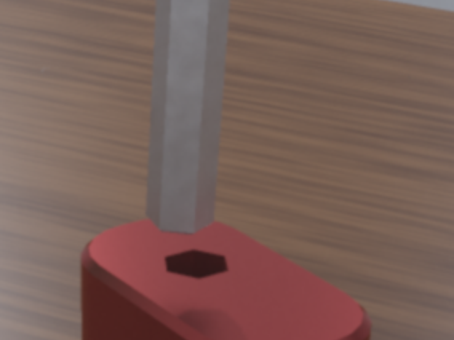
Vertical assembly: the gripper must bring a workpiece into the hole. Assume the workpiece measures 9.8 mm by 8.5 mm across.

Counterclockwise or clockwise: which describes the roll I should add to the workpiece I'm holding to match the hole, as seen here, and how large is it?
Clockwise, 20°.

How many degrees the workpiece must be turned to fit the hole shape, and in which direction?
20° clockwise

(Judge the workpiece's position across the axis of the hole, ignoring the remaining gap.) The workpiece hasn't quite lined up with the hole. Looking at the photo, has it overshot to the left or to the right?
It has overshot to the left.

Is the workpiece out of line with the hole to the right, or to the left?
left

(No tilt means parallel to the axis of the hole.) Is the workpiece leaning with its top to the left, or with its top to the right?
Top to the right

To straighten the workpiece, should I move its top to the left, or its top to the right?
Top to the left

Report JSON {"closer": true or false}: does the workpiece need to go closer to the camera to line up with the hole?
{"closer": false}

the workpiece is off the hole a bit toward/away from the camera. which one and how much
toward, 2.9 mm

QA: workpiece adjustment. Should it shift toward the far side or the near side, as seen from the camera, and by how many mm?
Far side, 2.9 mm

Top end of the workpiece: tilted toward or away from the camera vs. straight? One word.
toward

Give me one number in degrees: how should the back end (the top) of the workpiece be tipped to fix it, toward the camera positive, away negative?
-3°
